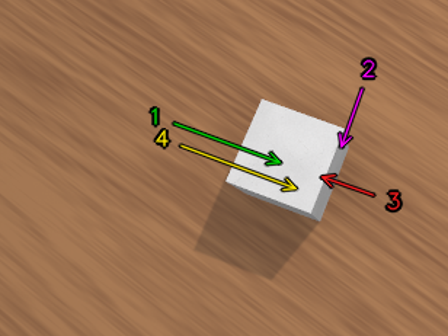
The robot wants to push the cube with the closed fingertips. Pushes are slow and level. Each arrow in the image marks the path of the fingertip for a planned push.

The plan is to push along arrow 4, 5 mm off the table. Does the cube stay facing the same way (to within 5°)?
No.
